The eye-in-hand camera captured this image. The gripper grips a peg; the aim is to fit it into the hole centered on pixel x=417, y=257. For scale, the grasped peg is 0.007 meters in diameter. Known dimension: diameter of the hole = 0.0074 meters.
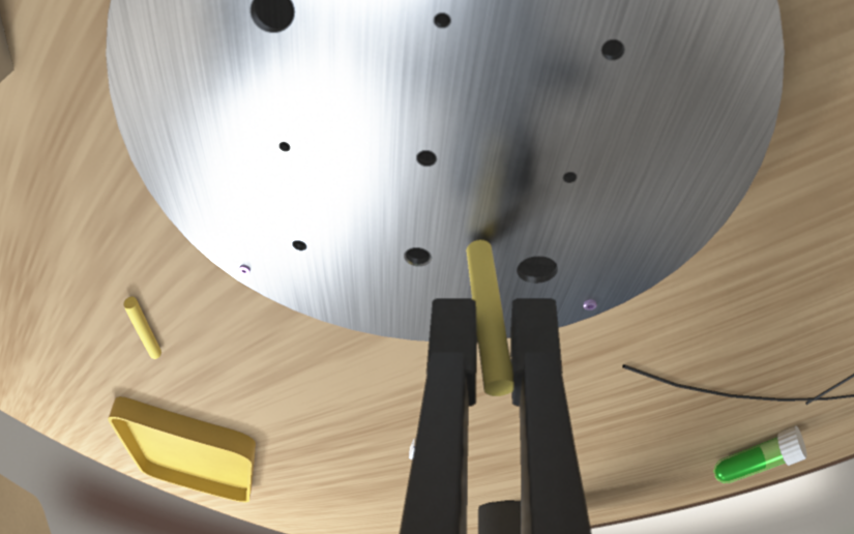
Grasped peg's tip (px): (479, 249)
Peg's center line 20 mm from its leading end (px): (487, 303)
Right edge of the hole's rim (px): (430, 258)
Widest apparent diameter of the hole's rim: 25 px
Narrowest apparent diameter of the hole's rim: 17 px
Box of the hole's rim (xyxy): [405, 248, 430, 265]
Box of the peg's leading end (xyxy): [466, 240, 491, 258]
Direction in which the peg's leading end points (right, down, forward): [-0.12, -0.74, 0.66]
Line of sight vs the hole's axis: 48 degrees
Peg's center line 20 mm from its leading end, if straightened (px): (477, 307)
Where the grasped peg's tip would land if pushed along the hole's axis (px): (479, 243)

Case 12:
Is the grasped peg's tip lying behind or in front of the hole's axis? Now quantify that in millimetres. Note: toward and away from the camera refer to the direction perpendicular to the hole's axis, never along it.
In front, 7 mm

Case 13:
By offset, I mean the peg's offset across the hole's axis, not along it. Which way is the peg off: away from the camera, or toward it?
toward

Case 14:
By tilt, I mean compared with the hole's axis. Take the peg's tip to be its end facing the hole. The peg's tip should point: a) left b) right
b

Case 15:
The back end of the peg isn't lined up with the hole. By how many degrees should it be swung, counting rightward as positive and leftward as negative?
-6°

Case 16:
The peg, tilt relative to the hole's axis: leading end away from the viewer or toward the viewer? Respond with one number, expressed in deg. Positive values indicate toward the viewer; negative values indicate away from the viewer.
-4

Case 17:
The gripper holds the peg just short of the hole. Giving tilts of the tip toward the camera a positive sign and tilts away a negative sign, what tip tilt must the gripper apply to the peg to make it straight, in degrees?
+4°
